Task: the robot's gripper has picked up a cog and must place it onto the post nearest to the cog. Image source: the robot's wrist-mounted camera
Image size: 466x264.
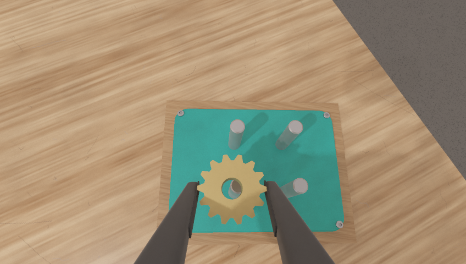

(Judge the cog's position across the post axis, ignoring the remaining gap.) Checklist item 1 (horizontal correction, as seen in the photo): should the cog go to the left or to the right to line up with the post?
Right

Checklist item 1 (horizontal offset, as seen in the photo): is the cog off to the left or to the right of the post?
Left

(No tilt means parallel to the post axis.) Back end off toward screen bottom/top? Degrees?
Toward screen bottom, 4°

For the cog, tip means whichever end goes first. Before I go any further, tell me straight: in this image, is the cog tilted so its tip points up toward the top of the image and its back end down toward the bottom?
Yes

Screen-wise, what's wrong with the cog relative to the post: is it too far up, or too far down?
It's too far down on the screen.
